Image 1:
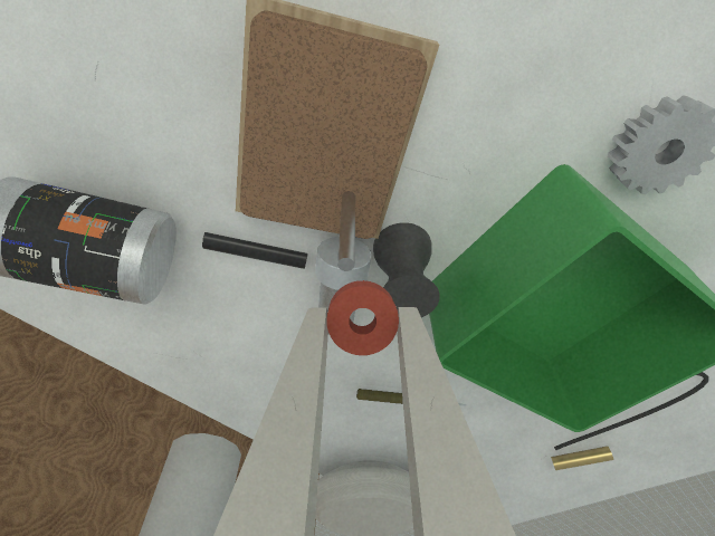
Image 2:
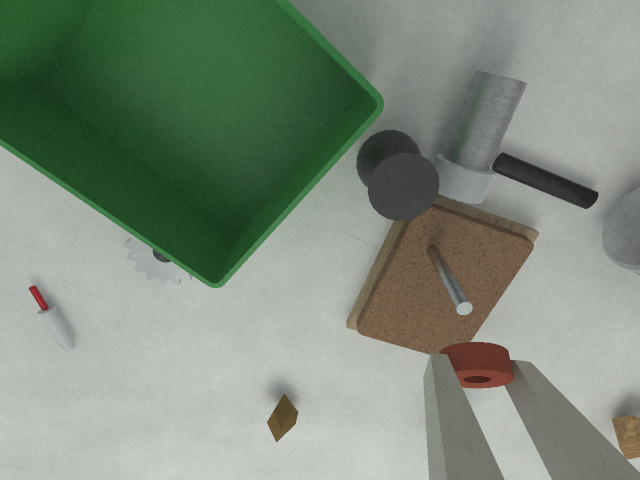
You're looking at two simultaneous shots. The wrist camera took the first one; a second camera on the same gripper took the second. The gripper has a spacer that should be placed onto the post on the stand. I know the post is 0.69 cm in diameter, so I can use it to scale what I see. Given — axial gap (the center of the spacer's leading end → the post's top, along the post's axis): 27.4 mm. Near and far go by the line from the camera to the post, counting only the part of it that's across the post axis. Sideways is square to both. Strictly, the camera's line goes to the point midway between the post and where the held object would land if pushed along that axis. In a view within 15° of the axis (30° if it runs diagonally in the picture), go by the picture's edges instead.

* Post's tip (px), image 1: x=346, y=264
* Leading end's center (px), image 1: x=362, y=313
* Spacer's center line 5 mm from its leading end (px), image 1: x=362, y=317
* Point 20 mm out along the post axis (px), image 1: x=344, y=299
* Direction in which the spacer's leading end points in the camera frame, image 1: [-0.01, -0.17, 0.99]
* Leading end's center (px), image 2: x=472, y=353
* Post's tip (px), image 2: x=464, y=308
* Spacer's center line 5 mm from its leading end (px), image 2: x=474, y=367
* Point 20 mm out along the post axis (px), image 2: x=482, y=340
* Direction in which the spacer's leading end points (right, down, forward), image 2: [0.08, -0.82, 0.57]
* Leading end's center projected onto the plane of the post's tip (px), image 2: x=450, y=307
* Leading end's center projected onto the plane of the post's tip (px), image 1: x=361, y=264

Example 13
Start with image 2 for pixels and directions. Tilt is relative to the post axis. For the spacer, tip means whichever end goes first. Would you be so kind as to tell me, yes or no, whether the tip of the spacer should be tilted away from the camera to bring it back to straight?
Yes

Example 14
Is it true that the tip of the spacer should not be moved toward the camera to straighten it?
Yes

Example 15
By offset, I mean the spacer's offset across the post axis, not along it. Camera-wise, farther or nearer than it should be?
Nearer

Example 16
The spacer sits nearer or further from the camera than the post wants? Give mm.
Nearer, 3.6 mm.

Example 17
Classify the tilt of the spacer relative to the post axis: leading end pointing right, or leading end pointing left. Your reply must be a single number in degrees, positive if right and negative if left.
18

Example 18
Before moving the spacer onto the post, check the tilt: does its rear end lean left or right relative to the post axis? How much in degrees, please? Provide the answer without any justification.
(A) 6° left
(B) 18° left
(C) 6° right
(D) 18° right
B

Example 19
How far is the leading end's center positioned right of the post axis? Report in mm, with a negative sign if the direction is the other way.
-5.1

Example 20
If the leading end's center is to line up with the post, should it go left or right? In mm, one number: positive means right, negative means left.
5.1
